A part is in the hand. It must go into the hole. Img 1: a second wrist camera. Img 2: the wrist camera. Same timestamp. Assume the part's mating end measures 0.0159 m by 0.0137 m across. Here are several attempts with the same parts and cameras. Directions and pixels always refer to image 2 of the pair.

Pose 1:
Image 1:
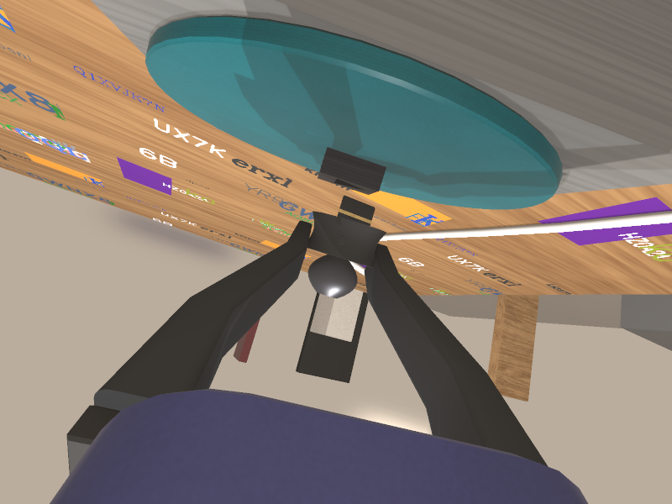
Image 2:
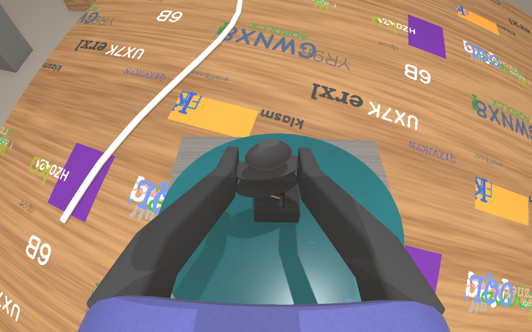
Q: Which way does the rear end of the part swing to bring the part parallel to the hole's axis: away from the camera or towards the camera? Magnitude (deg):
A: Away, 6 degrees
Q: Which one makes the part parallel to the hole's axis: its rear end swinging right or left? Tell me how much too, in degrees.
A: Left, 1 degree
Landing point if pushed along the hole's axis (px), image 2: (266, 200)
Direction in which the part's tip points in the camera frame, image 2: [-0.02, 0.59, 0.81]

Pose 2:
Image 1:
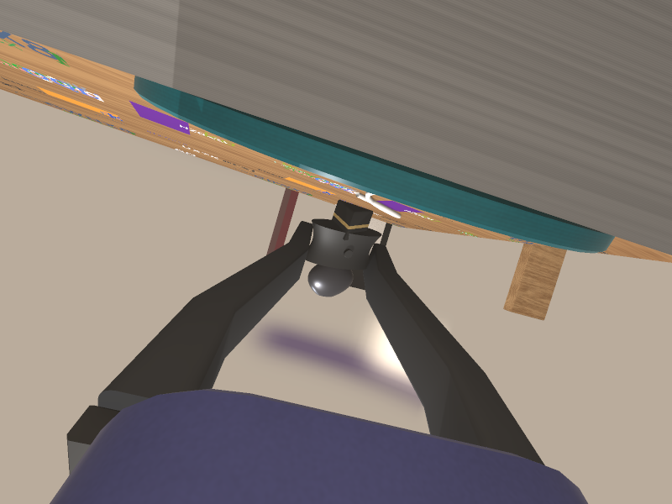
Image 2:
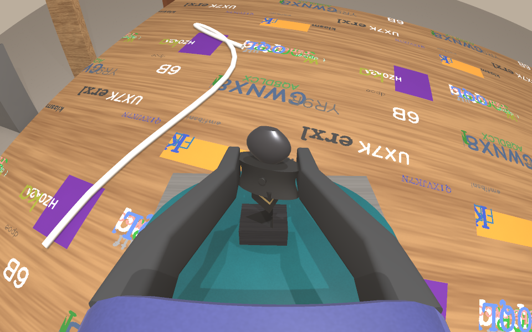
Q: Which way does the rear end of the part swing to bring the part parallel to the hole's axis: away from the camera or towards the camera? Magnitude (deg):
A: 0 degrees
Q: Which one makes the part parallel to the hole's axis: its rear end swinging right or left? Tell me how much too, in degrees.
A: 0 degrees
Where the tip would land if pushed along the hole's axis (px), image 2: (267, 217)
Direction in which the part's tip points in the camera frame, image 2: [-0.01, 0.85, 0.53]

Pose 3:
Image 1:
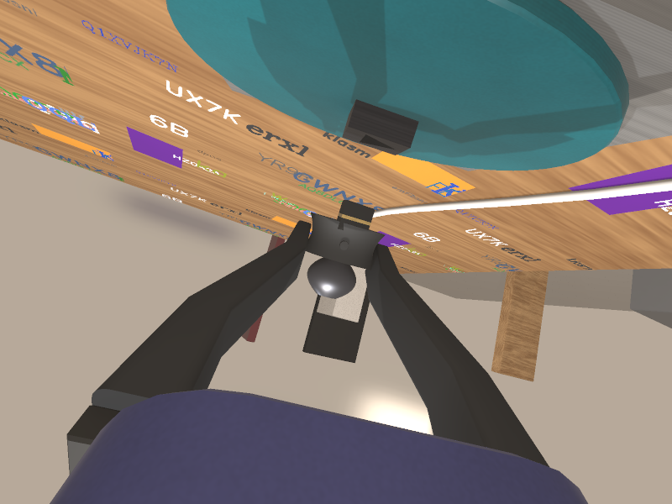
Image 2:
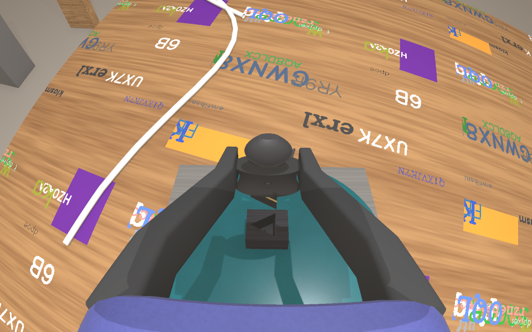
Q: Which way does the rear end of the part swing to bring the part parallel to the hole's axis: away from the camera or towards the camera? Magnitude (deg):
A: 0 degrees
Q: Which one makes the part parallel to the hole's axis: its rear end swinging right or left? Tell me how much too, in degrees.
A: 0 degrees
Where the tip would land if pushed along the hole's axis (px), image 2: (267, 224)
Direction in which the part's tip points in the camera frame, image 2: [-0.01, 0.71, 0.71]

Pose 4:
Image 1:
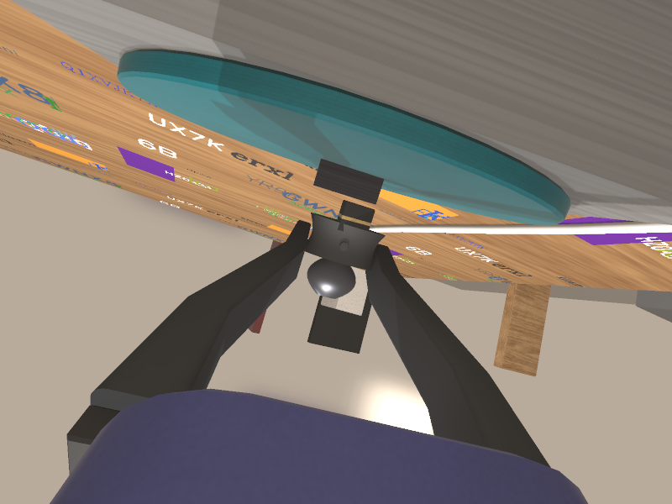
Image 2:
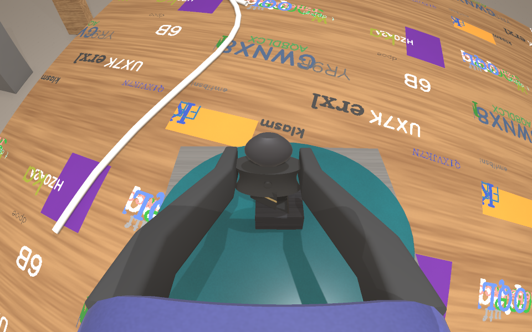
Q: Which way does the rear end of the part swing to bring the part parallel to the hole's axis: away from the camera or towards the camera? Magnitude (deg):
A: 0 degrees
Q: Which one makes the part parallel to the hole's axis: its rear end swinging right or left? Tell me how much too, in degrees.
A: 0 degrees
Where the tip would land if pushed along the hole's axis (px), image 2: (267, 200)
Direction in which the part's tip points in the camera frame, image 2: [-0.01, 0.73, 0.69]

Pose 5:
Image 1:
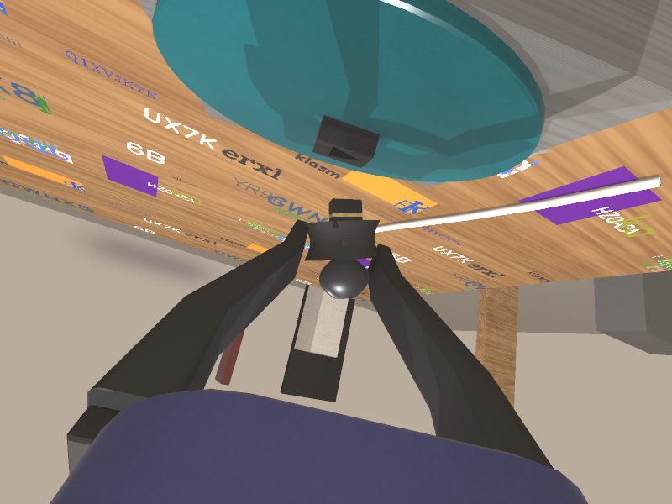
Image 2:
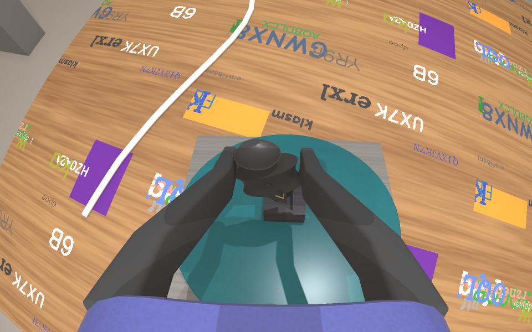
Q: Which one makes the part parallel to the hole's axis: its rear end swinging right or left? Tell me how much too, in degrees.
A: Right, 18 degrees
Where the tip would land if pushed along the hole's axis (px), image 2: (277, 212)
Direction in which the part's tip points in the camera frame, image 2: [0.32, 0.58, 0.75]
